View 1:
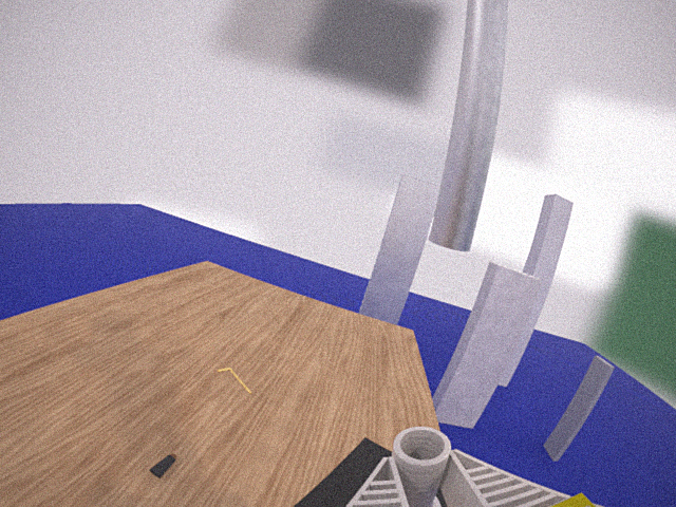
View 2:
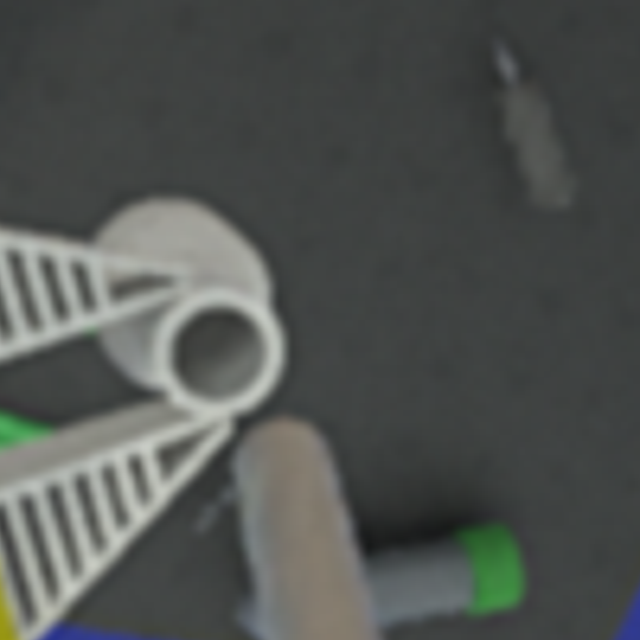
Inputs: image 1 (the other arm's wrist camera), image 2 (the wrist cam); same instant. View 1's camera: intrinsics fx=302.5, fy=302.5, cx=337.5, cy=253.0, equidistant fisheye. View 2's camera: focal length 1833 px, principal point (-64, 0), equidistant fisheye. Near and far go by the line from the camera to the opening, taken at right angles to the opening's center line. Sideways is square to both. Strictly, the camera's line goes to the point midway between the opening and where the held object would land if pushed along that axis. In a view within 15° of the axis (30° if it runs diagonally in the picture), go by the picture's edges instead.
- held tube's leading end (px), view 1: (449, 244)
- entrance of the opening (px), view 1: (422, 444)
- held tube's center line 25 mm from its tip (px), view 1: (472, 139)
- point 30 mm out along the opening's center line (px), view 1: (436, 365)
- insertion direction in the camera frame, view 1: [0.00, 0.99, 0.16]
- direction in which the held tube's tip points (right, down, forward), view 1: [-0.17, 0.95, 0.27]
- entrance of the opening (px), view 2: (218, 353)
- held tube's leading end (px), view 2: (282, 463)
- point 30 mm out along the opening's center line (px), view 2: (251, 399)
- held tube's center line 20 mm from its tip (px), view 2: (302, 552)
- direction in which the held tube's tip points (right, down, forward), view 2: [0.07, -0.20, 0.98]
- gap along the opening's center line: 63 mm
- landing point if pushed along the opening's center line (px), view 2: (205, 353)
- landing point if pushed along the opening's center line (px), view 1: (422, 447)

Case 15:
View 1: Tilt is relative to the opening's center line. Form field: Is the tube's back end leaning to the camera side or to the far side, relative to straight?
The back end leans 3° to the camera side.

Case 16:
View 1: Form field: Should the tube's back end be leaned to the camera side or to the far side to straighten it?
The back end should be leaned 3° to the far side.

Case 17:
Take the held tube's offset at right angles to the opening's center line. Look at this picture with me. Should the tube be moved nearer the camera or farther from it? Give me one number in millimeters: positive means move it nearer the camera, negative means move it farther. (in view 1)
-2 mm

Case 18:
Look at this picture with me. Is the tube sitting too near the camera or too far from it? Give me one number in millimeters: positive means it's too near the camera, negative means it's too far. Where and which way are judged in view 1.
+2 mm

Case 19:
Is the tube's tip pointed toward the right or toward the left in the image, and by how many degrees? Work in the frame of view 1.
Toward the left, 12°

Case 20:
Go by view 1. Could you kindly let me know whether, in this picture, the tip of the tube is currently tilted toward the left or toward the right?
The tip is tilted toward the left.
